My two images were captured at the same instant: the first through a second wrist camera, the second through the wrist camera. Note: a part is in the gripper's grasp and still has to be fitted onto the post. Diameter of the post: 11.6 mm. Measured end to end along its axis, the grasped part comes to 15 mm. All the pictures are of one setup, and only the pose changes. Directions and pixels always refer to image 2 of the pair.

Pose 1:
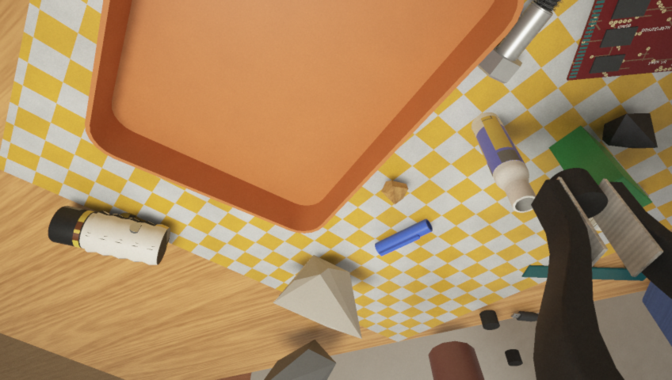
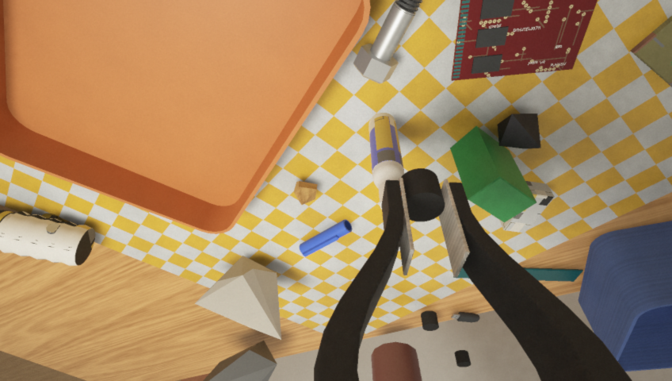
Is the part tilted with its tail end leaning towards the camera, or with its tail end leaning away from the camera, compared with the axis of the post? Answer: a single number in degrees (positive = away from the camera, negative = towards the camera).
0.0
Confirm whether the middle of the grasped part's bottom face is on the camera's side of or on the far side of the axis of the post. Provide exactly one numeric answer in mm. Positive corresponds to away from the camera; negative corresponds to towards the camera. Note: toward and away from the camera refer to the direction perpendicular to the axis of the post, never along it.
-17
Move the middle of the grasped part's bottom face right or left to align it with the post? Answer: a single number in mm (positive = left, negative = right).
13
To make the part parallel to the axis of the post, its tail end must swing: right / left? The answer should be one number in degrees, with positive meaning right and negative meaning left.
-0.1
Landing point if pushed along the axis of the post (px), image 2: (416,174)

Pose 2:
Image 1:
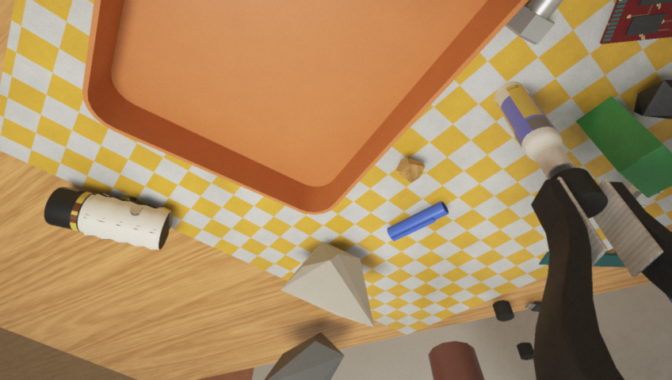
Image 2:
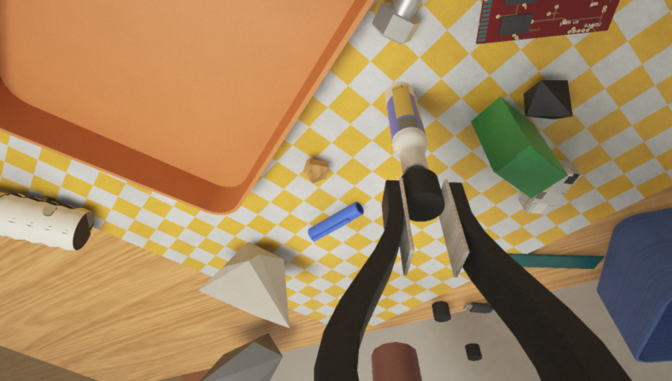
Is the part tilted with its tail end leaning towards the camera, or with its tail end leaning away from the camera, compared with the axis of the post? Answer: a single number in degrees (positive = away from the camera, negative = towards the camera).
0.0
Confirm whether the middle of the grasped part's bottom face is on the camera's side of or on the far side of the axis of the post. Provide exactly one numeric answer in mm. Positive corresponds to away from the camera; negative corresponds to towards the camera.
0
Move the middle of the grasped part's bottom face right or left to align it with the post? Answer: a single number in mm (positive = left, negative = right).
0
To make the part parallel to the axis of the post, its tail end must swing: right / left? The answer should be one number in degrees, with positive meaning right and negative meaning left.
0.0
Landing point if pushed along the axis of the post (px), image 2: (415,173)

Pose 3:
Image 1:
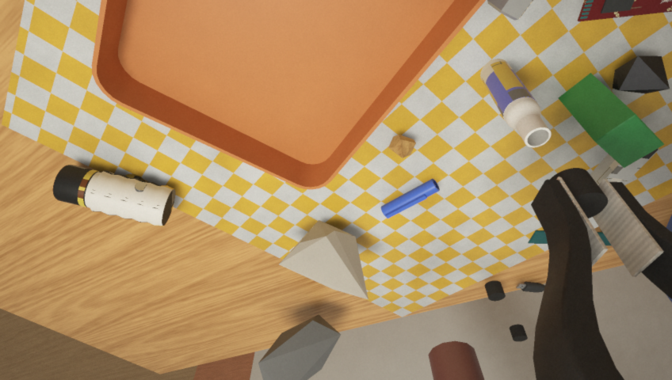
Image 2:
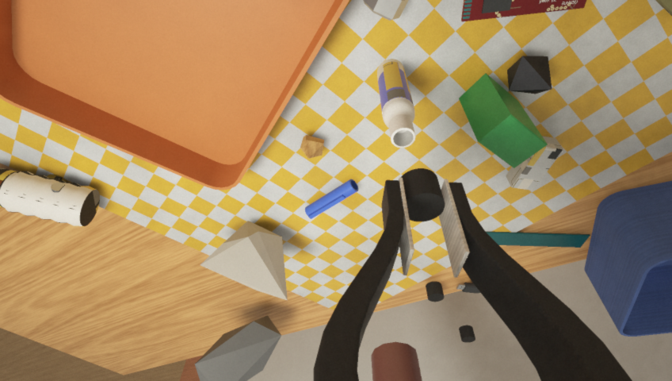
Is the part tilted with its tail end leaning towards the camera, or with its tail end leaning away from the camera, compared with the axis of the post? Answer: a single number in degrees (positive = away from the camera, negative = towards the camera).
1.3
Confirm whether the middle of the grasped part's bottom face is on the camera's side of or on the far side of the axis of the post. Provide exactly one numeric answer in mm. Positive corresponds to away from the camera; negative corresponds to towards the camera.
5
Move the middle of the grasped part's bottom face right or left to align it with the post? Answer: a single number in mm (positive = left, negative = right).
2
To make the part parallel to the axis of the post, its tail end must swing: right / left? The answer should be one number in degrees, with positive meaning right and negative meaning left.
-0.8
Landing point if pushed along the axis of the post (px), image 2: (409,145)

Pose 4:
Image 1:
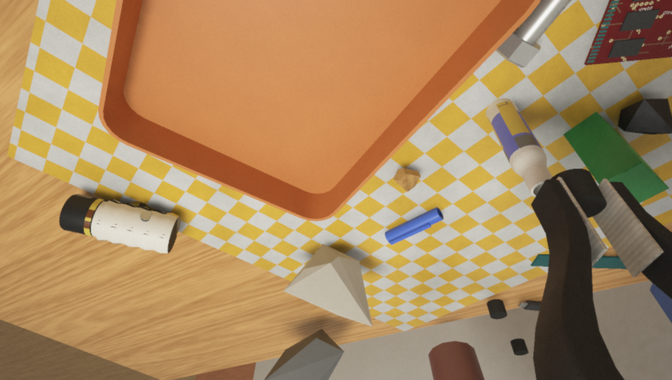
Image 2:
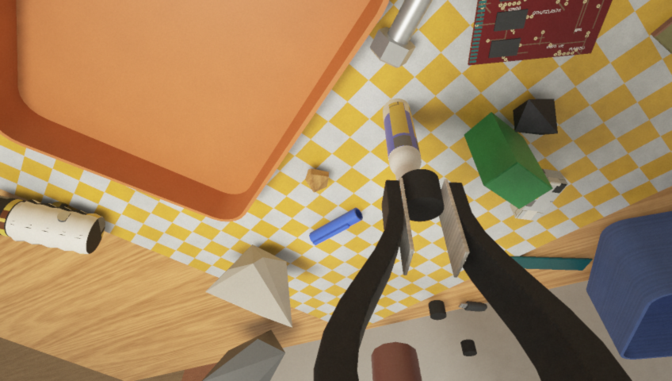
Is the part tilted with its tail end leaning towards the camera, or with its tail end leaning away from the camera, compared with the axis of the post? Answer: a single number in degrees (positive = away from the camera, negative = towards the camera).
6.5
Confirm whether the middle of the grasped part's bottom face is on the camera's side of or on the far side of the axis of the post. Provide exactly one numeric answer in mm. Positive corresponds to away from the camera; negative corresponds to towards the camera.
-14
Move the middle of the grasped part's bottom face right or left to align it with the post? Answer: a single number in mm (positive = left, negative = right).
4
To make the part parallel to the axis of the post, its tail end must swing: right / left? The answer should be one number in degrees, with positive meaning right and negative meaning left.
1.9
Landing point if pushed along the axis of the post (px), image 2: (415,166)
